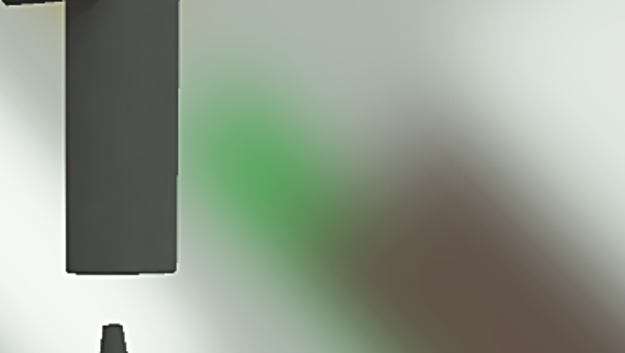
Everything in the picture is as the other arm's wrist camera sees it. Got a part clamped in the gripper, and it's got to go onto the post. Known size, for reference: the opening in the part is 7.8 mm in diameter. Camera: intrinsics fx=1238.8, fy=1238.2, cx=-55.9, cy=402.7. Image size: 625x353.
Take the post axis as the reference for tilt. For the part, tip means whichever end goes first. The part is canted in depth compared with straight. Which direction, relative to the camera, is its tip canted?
Toward the camera

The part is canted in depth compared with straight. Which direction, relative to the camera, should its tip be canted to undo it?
Away from the camera

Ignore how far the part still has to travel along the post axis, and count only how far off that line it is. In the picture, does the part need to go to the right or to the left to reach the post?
It needs to go to the left.

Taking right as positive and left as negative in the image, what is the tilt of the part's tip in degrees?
-2°

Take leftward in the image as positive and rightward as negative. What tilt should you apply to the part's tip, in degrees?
-2°
